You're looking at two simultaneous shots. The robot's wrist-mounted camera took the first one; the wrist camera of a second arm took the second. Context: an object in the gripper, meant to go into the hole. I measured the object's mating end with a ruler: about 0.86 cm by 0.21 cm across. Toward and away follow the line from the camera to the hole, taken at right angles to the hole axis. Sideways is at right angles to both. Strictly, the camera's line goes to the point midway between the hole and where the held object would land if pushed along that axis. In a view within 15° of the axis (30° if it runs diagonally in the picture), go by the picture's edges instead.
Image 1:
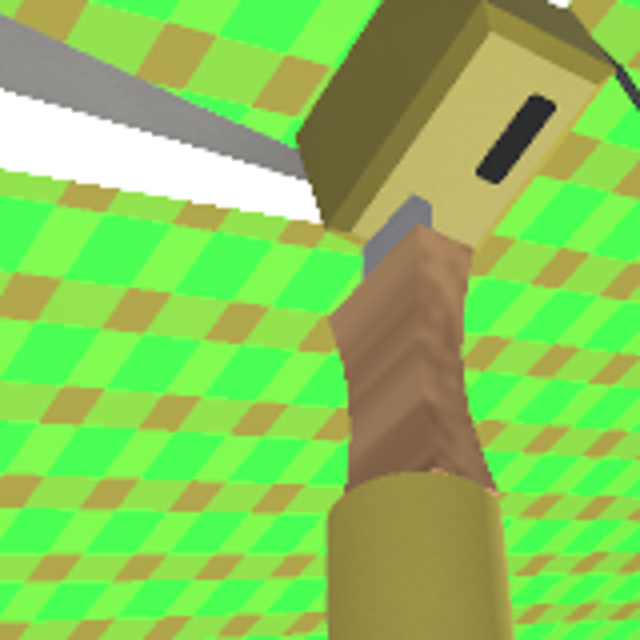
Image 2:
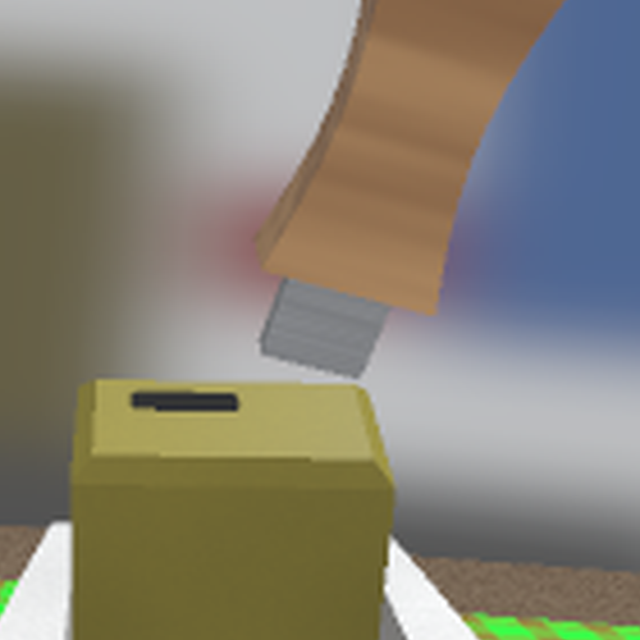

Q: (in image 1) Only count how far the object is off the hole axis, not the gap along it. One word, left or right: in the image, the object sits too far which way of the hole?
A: left
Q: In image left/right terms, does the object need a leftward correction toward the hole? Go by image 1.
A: No
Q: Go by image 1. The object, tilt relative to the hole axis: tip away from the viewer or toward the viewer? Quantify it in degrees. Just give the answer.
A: 8.6° toward
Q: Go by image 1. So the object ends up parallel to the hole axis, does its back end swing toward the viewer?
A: Yes
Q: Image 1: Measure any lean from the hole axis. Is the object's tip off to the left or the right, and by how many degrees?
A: The right, 13.0°
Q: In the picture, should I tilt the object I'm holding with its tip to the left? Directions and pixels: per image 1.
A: Yes
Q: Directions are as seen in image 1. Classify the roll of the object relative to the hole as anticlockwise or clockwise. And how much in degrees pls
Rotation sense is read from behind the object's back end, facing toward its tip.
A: 0.7° anticlockwise
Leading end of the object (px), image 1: [395, 225]
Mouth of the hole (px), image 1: [515, 139]
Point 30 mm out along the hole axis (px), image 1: [607, 298]
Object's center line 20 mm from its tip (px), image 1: [404, 380]
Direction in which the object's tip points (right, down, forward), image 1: [0.11, -0.79, 0.60]
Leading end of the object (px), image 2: [308, 361]
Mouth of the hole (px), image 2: [184, 401]
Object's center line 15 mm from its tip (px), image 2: [374, 196]
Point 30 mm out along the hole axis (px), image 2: [196, 83]
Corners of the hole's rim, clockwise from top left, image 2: [130, 391], [237, 392], [240, 411], [130, 409]
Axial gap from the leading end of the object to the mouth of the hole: 10.1 mm
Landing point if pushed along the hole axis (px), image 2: [300, 466]
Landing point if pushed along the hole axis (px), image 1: [375, 176]
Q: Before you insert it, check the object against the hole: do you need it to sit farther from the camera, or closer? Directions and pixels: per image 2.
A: Farther
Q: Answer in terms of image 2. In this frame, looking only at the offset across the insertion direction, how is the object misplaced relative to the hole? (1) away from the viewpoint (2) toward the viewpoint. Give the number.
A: 2
